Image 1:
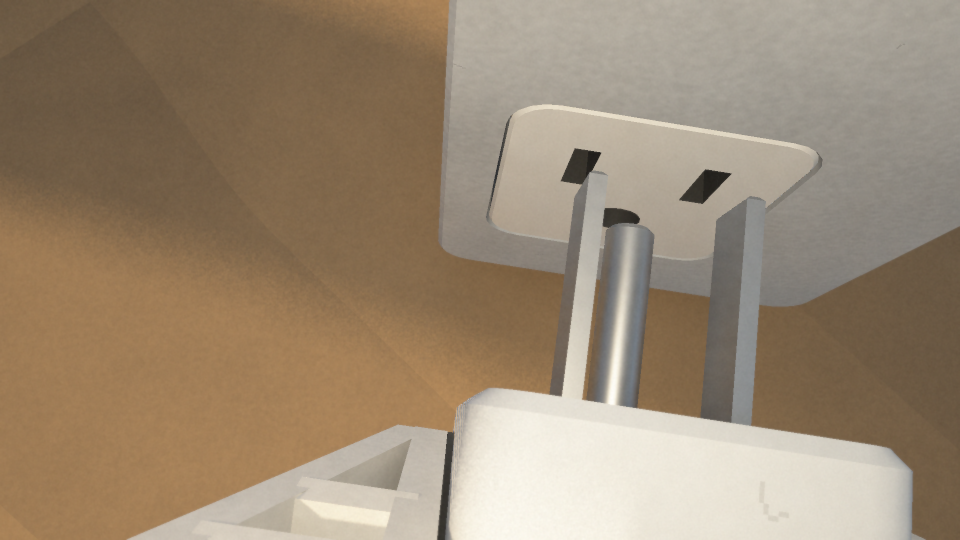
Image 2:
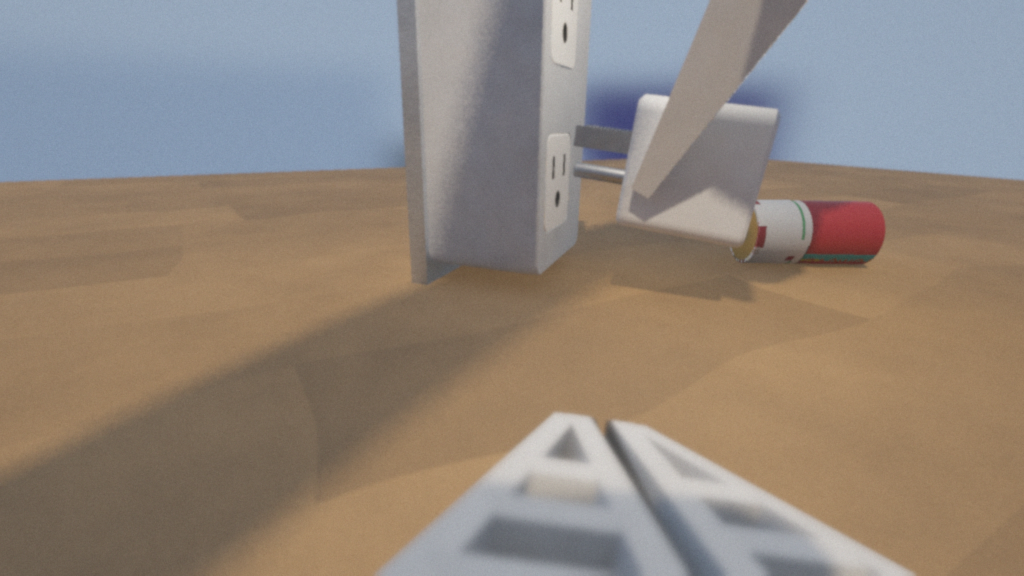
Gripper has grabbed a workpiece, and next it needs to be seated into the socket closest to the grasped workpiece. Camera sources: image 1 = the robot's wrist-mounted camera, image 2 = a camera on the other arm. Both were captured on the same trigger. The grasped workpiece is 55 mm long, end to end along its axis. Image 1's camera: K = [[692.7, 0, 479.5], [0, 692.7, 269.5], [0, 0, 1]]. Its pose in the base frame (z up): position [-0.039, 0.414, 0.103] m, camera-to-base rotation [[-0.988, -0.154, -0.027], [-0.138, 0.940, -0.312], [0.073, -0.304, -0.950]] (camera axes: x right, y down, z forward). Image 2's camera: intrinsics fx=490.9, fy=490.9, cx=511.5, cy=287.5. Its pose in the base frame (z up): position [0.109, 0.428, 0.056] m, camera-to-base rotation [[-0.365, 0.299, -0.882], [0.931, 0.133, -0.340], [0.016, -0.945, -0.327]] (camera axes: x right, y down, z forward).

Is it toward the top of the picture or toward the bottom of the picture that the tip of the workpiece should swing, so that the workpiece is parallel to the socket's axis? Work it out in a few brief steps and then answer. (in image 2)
Tip at (577,151)
50 mm back along its center line: (739,176)
If it were straight, that would be at (743,157)
The difference has a component of 18.8 px toward the bottom of the picture
At about 3.53 px/mm, that's 18.8 / 3.53 = 5.3 mm
Its tail end leans asin(5.3 / 50) = 6° that way, so its tip points toward the top of the picture
Answer: down

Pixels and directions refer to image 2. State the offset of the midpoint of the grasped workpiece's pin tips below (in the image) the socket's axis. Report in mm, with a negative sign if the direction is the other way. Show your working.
Tip at (577,151), socket at (558,181)
Gap along the axis ≈ 6.1 mm
Pushed straight in, it lands at (559,150)
Its miss has a component of 31.4 px toward the top of the picture
Scale that way ≈ 3.07 px/mm
Offset = 31.4 / 3.07 = 10.2 mm
Answer: -10.2

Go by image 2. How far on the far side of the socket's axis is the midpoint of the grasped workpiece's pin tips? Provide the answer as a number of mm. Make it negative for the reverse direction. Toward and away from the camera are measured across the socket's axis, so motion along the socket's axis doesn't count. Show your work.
Image 2: tip at (577,151), socket at (558,181)
Image 1: tip at (647,212), socket at (628,198)
Let g be the gap along the axis, d the offset away from image 2's camera, and s the offset downward in image 2
s ≈ -10.2 mm
In image 2 it looks 5.4 mm out along the axis: 0.96 g + 0.27 d + 0.01 s = 5.4
In image 1 it looks 1.8 mm across the axis (right is positive): 0.95 d - 0.33 s = 1.8
Solving: g = 6.2 mm, d = -1.6 mm
Answer: -1.6

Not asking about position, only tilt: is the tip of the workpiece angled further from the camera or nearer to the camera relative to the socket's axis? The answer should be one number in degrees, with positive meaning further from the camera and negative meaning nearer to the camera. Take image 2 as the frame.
0

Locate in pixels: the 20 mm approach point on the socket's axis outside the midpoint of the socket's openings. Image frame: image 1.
(613,382)

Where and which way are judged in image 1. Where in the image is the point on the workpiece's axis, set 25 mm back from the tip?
(618,497)

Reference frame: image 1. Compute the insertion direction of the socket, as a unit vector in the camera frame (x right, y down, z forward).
[0.14, -0.94, 0.31]

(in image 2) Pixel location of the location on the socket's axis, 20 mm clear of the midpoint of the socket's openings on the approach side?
(617,185)

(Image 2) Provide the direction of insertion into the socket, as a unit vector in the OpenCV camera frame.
[-0.93, -0.13, 0.34]

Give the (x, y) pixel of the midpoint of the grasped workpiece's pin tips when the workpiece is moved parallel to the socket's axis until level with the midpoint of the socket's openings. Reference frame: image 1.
(651,152)

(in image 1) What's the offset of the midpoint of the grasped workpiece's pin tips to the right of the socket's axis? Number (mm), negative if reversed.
2.0

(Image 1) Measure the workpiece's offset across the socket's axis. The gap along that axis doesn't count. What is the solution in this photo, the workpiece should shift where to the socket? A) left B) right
A

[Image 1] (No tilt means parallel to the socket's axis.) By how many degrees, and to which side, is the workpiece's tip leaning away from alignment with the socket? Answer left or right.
2 degrees, right
